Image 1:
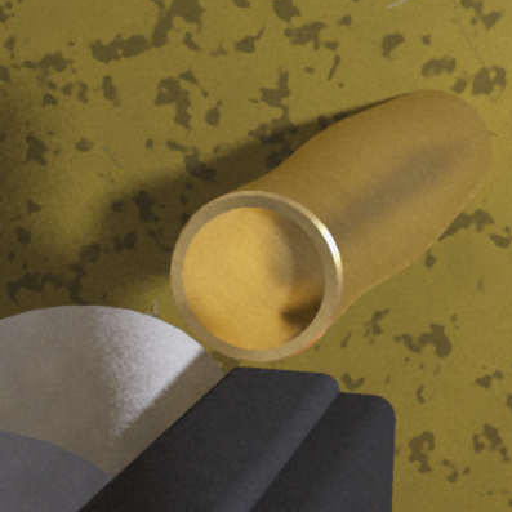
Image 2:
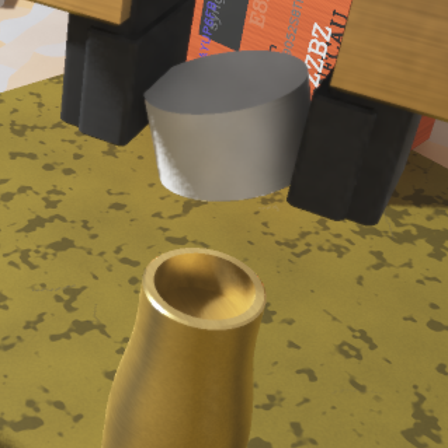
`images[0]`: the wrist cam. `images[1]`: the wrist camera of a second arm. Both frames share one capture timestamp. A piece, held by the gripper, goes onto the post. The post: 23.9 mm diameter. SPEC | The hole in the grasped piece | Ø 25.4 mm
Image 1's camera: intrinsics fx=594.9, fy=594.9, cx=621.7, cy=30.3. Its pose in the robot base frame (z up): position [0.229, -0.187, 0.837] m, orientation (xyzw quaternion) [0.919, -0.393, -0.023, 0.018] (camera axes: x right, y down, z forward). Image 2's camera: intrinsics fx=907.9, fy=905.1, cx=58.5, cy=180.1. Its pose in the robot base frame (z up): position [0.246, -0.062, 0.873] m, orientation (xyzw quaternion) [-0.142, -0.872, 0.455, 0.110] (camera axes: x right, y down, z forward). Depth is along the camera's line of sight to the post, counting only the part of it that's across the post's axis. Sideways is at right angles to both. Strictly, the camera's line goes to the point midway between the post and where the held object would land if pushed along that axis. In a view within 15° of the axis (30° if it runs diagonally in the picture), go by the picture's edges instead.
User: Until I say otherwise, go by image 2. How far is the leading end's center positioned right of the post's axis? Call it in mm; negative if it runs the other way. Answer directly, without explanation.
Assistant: +1.3
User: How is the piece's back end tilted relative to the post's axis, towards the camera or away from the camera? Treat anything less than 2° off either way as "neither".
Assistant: Away
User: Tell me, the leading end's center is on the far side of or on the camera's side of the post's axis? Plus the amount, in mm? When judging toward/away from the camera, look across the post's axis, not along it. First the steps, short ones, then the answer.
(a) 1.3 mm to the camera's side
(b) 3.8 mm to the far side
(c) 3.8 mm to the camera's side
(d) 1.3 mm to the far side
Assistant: Image 2: leading end at [236, 163], post at [204, 284]
Image 1: leading end at [66, 453], post at [253, 278]
Let g be the gap along the axis, d the offset away from image 2's camera, and s the offset to the right in image 2
s ≈ 1.3 mm
In image 2 it looks 22.5 mm out along the axis: 0.77 g + 0.63 d = 22.5
In image 1 it looks 2.9 mm across the axis (down is positive): 0.91 d - 0.42 s = 2.9
Solving: g = 26.1 mm, d = 3.8 mm
Answer: b
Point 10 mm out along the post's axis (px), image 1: [199, 318]
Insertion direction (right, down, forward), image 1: [0.03, -0.05, 1.00]
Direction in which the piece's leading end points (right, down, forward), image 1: [-0.28, -0.05, 0.96]
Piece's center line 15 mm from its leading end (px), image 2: [225, 87]
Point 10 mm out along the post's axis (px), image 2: [212, 244]
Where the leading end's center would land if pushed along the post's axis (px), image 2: [213, 274]
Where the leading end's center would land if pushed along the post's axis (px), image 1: [250, 307]
